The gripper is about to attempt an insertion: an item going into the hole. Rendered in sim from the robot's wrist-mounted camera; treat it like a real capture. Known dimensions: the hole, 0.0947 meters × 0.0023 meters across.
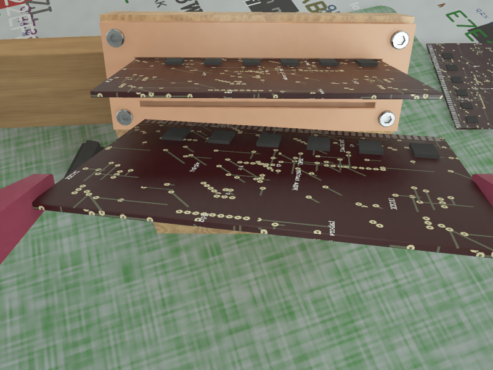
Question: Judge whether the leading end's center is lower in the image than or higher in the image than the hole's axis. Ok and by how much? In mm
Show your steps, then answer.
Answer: Leading end at (284,129), hole at (257,104)
Gap along the axis ≈ 38.3 mm
Pushed straight in, it lands at (275,99)
Its miss has a component of 4.8 px up in the image
Scale that way ≈ 2.47 px/mm
Offset = 4.8 / 2.47 = 1.9 mm
So: higher, 1.9 mm

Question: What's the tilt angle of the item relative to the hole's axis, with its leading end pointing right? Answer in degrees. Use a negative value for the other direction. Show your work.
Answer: Leading end at (284,129)
50 mm back along its center line: (260,203)
If it were straight, that would be at (307,204)
The difference has a component of 46.8 px left
At about 4.75 px/mm, that's 46.8 / 4.75 = 9.9 mm
Its tail end leans asin(9.9 / 50) = 11° that way, so its leading end points right
So: 11

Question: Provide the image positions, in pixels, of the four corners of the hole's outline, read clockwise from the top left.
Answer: (143,101), (370,102), (370,108), (144,106)

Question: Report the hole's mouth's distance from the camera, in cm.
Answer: 17.1 cm

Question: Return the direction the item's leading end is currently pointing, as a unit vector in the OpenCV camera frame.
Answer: [0.20, -0.44, 0.88]

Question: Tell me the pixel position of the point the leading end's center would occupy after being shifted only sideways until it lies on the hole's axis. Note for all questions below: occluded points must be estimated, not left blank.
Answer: (261,135)
